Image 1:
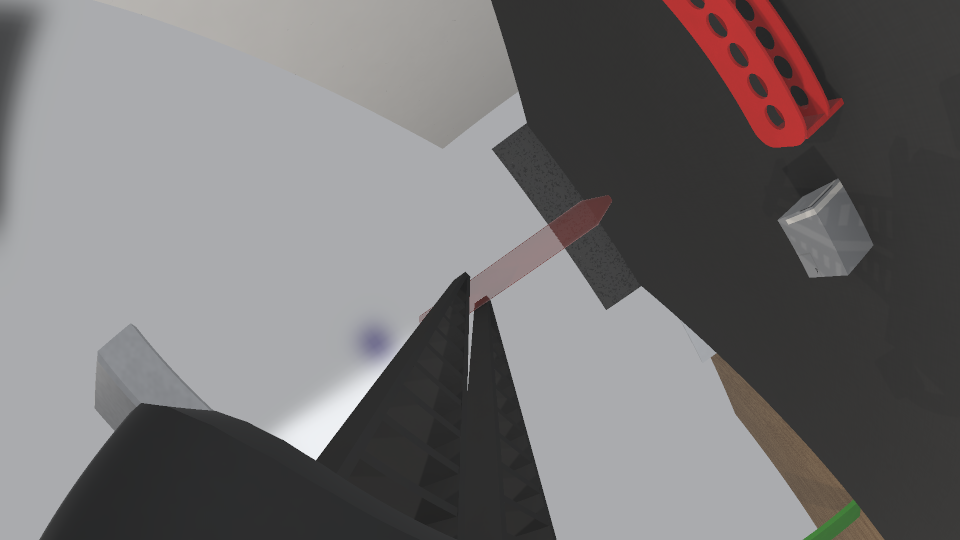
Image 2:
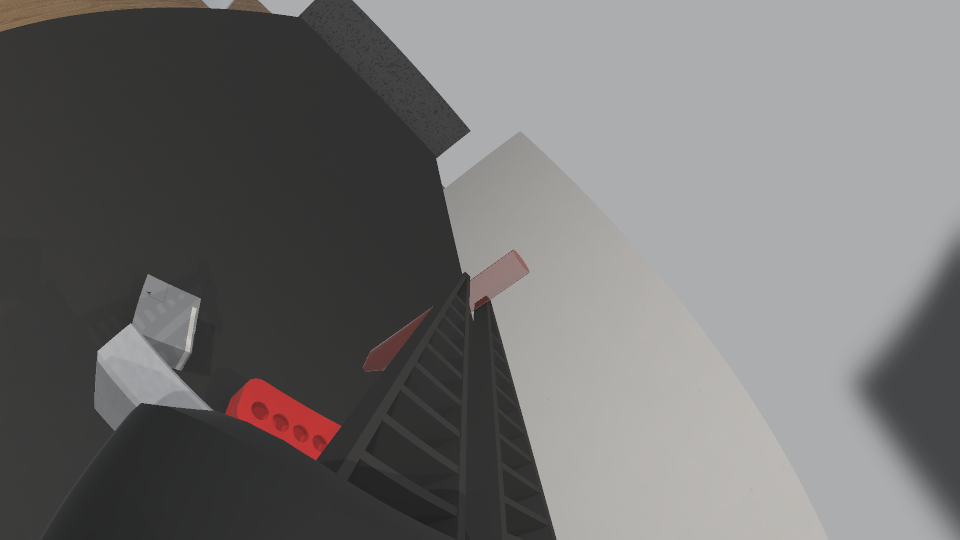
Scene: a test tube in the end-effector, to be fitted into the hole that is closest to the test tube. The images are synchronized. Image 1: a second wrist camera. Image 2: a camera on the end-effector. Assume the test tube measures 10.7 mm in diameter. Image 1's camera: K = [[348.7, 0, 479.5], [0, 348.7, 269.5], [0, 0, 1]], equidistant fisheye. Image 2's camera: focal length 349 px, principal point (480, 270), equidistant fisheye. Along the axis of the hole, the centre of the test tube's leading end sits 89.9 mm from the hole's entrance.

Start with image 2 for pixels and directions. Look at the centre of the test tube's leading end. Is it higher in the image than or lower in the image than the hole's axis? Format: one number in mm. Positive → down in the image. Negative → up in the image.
1
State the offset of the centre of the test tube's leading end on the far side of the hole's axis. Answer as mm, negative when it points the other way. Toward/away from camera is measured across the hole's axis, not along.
-3
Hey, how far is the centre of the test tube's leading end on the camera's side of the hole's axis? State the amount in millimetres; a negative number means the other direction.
3
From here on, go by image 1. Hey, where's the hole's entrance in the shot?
(757, 86)
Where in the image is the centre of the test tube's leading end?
(610, 198)
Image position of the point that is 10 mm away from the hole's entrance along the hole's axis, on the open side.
(744, 95)
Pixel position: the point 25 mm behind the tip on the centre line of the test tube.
(556, 236)
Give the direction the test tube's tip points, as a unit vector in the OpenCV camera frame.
[0.79, -0.56, -0.25]
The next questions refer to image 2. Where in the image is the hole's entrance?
(280, 422)
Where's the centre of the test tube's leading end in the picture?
(364, 368)
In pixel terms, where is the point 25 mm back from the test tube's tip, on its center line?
(401, 344)
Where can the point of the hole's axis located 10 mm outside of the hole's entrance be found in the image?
(287, 417)
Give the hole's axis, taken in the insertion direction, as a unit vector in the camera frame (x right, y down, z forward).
[-0.79, 0.56, 0.25]
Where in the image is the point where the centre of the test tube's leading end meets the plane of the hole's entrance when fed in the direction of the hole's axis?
(278, 426)
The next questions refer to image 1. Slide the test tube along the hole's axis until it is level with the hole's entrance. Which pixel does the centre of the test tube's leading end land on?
(762, 86)
